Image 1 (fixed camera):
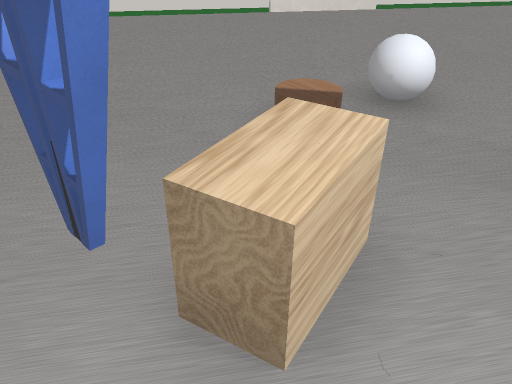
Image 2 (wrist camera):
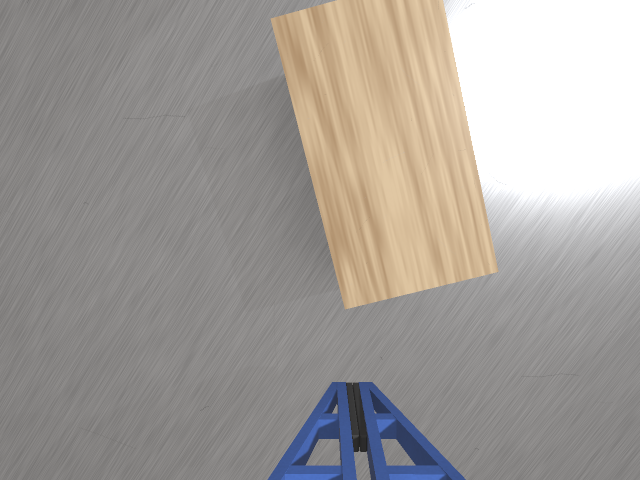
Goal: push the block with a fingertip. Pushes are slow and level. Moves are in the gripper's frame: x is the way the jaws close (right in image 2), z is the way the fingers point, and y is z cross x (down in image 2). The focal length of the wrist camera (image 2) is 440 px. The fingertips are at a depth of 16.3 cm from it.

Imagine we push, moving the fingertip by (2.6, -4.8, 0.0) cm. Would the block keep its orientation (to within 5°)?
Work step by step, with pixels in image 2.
The push goes from (352, 388) to (426, 259).
In image 2, it goes mostly up.
The center of mass is at (375, 155). Projected to the push's height, it's at (385, 151).
The push's line passes right of the center of mass.
Pushing up, right of the center of mass, turns it counterclockwise.
Answer: No
